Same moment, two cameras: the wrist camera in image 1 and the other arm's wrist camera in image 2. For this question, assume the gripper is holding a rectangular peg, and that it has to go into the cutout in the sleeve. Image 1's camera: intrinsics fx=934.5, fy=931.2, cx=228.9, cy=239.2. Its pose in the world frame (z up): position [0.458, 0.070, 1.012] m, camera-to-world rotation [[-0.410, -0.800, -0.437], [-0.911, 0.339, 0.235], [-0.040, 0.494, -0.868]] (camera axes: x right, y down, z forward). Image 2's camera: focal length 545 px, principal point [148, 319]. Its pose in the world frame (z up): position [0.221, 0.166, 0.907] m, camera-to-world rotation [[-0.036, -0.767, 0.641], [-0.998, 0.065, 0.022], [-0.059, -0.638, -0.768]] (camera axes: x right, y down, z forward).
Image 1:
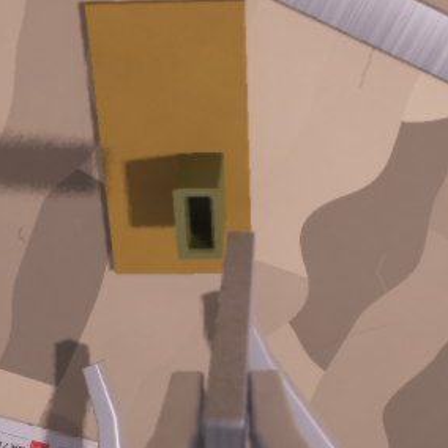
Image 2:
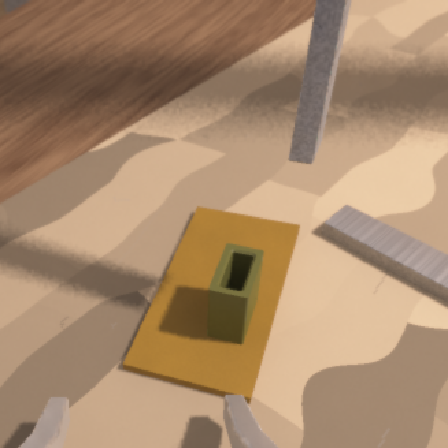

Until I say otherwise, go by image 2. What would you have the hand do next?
Tilt the rectangular peg's back end 9° towards the camera, pivoting on its tip. Move the rectangular peg 15.2 mm left and 9.5 mm towards the camera. Then push it straight in.

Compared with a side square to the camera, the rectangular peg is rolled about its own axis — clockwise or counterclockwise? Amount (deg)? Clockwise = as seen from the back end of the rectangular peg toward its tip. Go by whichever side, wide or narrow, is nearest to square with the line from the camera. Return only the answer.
Clockwise, 5°
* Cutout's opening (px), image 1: [198, 224]
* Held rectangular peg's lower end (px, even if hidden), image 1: [241, 262]
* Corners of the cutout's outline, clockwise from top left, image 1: [183, 198], [210, 197], [212, 250], [186, 250]
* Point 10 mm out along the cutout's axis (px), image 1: [195, 241]
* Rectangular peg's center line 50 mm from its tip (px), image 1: [232, 359]
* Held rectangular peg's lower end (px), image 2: [305, 151]
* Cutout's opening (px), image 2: [237, 269]
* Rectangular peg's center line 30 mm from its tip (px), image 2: [328, 34]
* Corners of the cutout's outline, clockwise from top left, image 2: [232, 249], [254, 254], [242, 290], [219, 285]
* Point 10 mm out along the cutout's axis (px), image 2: [239, 247]
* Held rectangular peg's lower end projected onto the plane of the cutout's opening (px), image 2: [285, 255]
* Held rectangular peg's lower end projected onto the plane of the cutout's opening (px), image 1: [245, 188]

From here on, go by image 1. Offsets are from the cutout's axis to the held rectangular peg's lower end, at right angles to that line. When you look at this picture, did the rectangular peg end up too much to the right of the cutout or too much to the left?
right

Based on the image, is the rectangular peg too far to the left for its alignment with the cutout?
No
